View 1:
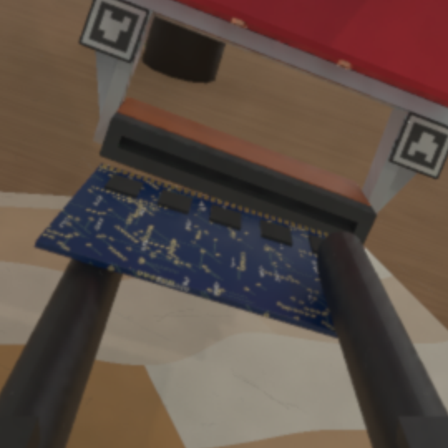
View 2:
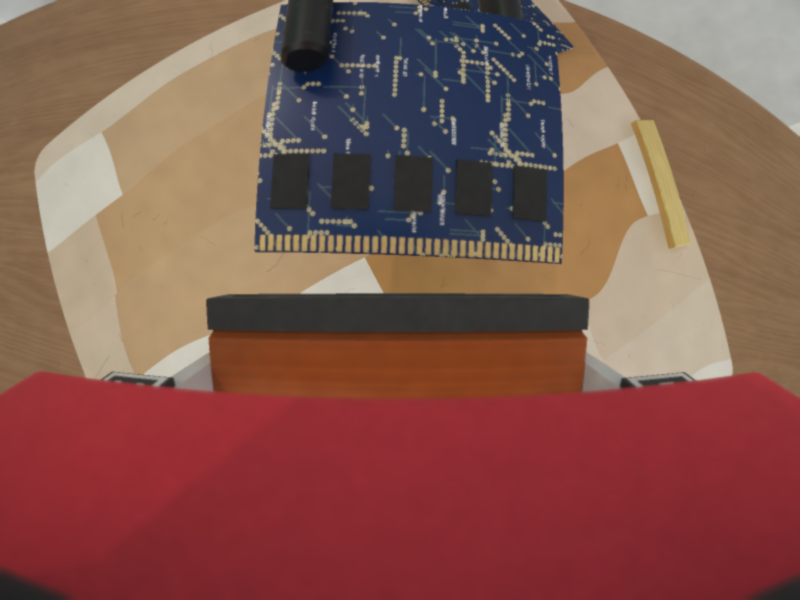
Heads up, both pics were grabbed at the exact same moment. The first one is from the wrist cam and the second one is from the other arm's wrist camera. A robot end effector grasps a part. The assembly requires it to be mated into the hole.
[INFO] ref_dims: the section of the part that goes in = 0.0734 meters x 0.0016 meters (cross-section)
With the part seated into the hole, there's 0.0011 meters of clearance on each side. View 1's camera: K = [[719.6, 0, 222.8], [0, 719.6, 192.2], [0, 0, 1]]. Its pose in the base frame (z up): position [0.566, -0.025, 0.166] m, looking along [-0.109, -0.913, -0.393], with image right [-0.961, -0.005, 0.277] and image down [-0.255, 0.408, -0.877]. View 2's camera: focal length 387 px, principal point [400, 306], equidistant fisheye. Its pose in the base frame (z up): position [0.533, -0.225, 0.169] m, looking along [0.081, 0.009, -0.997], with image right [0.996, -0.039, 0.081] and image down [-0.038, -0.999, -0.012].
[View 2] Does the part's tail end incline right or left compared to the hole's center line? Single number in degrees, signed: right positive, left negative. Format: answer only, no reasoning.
2
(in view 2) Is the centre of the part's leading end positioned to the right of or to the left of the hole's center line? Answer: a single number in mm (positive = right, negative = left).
3.6
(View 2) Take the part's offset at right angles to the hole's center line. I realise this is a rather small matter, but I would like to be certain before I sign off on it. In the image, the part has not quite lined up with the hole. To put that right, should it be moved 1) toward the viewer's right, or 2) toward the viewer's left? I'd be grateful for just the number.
2
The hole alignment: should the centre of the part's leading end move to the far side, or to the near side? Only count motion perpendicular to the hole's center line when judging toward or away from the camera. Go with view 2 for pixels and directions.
Near side
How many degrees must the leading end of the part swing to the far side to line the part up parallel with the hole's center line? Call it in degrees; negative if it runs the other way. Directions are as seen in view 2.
-1
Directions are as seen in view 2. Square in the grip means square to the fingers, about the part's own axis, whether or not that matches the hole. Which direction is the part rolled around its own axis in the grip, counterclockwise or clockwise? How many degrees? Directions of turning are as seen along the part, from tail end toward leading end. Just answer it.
Clockwise, 17°
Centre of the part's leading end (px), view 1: [223, 203]
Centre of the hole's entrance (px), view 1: [239, 185]
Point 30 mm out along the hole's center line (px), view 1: [242, 218]
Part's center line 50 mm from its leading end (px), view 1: [216, 267]
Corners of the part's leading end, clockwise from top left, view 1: [106, 164], [339, 236], [338, 241], [105, 169]
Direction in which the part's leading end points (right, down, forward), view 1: [0.03, -0.27, 0.96]
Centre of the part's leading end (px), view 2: [413, 255]
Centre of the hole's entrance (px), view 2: [397, 295]
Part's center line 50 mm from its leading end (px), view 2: [419, 57]
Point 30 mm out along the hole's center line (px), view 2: [397, 159]
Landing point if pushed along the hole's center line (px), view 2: [413, 293]
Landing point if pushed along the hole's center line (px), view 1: [223, 194]
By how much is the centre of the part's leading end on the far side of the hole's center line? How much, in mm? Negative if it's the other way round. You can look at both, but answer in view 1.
2.6
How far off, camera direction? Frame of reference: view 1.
2.6 mm too far from the camera.
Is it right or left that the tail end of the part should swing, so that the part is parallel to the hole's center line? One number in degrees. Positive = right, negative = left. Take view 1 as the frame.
2
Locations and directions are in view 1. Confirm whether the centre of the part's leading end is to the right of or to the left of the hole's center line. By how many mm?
Left, 5.0 mm
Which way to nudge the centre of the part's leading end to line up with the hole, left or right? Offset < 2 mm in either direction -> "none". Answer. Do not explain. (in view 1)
Right
